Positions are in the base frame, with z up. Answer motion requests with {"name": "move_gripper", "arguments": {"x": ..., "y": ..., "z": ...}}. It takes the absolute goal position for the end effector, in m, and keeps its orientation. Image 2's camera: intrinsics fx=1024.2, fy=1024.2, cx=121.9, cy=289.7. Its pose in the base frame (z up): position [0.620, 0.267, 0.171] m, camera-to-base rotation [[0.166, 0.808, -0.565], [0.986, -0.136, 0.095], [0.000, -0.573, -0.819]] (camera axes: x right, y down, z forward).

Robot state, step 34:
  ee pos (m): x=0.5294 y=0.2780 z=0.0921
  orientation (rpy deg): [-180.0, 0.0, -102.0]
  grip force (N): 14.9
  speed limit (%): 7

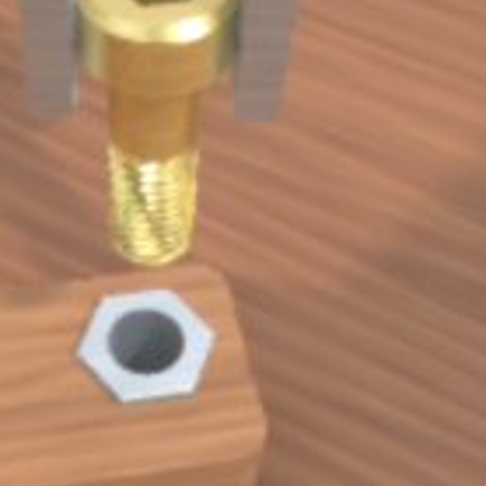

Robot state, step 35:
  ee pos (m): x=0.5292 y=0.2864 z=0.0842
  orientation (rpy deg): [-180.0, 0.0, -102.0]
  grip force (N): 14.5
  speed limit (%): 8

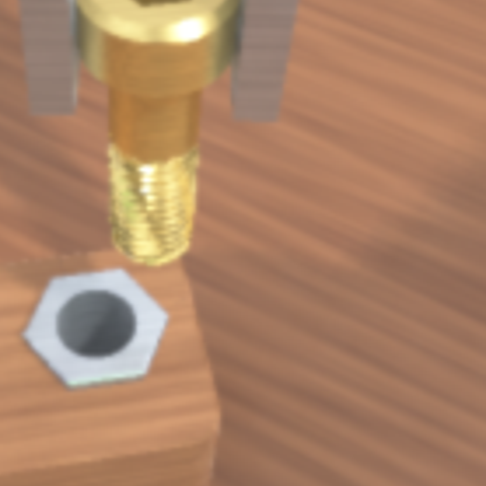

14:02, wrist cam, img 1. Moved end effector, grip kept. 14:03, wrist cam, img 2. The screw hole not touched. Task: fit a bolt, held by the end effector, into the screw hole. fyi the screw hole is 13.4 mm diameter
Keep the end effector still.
{"name": "move_gripper", "arguments": {"x": 0.5292, "y": 0.2864, "z": 0.0842}}
